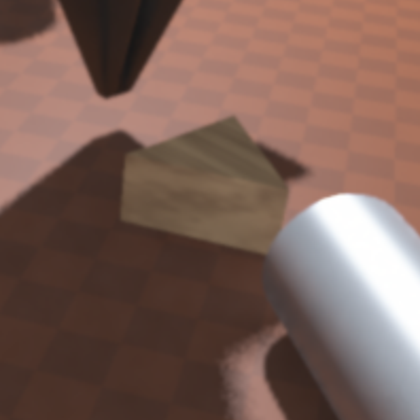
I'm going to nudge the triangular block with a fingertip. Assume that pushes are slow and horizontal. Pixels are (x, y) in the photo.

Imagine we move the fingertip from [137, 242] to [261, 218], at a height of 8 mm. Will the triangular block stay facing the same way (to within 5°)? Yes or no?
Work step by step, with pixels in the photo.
In the photo, it goes mostly right.
The center of mass is at [211, 184]. Projected to the push's height, it's at [210, 189].
The push's line passes below the center of mass.
Pushing right, below the center of mass, turns it counterclockwise.
Answer: No
